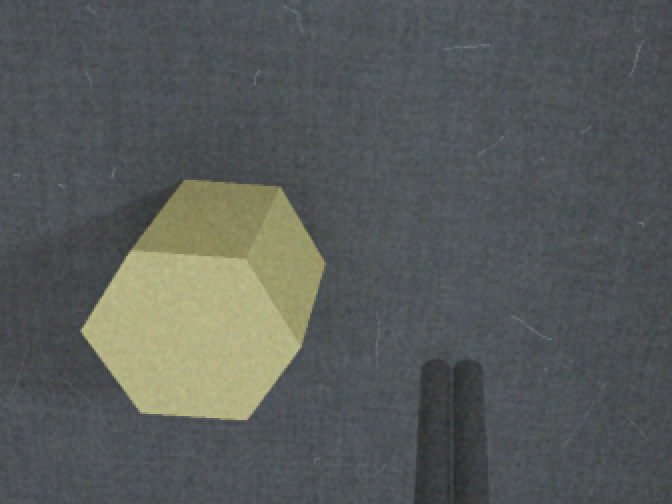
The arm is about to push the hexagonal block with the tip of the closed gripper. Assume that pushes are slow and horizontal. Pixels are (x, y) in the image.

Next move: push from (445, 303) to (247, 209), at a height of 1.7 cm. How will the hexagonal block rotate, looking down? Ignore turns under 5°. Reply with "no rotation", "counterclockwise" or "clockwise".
counterclockwise
